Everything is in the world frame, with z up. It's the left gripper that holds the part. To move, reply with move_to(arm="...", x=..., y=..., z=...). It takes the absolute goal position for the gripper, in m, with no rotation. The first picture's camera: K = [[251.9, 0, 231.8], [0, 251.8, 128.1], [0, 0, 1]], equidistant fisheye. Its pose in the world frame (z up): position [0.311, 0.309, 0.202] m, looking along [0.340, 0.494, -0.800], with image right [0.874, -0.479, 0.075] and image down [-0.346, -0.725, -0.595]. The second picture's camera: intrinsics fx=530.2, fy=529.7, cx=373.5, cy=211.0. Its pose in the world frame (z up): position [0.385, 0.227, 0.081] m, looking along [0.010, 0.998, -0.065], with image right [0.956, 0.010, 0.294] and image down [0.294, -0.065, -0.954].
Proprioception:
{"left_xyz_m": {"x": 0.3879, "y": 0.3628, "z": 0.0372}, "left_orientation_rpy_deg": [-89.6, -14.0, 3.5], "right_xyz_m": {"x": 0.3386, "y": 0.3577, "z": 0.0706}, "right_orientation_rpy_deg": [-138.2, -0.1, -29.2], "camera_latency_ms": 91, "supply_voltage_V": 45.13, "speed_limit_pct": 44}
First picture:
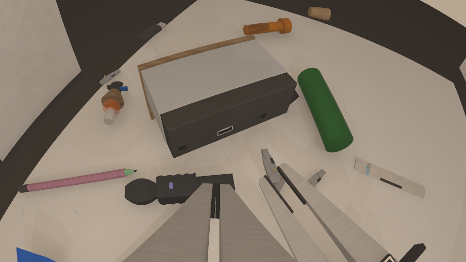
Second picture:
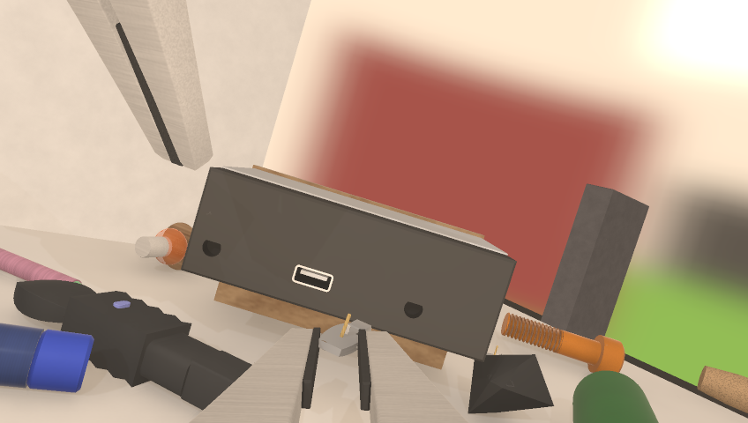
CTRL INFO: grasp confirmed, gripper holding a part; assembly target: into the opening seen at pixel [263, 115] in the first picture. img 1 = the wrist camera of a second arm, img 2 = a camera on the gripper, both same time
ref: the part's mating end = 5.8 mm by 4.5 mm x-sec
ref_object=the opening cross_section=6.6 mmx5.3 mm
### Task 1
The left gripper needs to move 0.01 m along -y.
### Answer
move_to(arm="left", x=0.3879, y=0.3528, z=0.0372)
